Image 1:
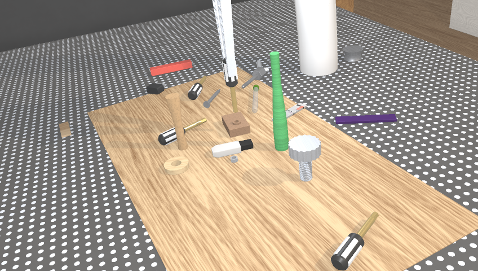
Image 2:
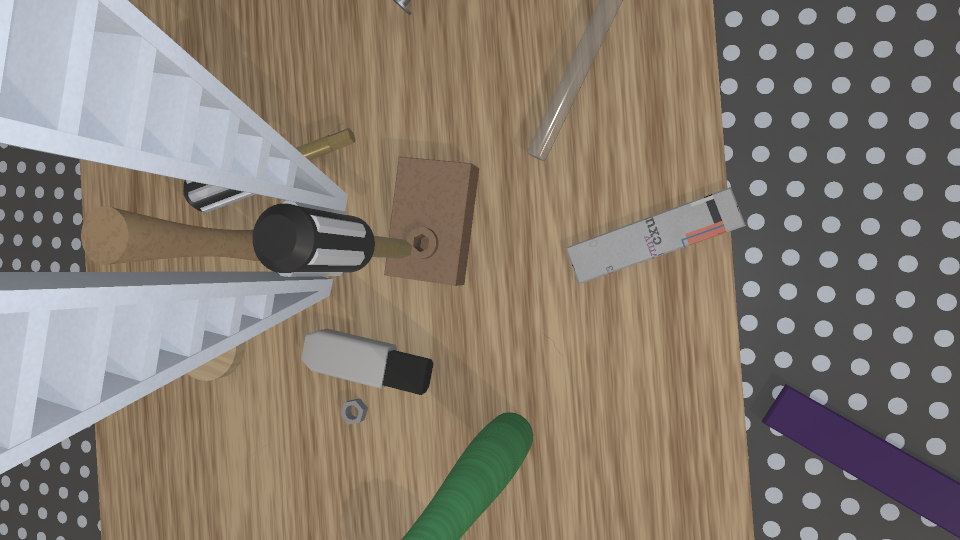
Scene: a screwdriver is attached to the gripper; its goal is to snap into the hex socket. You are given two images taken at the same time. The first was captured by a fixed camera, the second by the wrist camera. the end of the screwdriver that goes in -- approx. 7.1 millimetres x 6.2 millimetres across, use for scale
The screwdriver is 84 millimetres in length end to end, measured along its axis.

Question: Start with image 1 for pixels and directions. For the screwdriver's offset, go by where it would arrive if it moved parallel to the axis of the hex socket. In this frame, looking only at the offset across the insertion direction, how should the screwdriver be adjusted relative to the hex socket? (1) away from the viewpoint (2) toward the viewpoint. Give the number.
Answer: 1

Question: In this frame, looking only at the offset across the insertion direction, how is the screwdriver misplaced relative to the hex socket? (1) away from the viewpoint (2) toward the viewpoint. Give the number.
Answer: 2

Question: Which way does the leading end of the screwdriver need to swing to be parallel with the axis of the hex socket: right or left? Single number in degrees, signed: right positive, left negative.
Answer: 0.0

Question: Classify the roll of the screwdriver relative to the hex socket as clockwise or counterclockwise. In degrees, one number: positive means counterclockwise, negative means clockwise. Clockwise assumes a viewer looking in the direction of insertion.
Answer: -3.5
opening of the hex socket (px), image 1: [236, 121]
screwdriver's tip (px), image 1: [235, 111]
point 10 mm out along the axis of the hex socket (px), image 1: [235, 115]
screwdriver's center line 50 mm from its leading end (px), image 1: [231, 80]
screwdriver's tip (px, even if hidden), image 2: [404, 249]
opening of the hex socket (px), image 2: [421, 242]
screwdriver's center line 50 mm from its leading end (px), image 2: [341, 243]
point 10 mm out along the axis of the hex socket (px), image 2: [412, 241]
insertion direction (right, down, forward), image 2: [0.25, 0.00, 0.97]
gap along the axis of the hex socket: 17.3 mm
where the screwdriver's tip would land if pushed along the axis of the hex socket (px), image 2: [420, 250]
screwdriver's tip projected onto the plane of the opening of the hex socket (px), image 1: [237, 122]
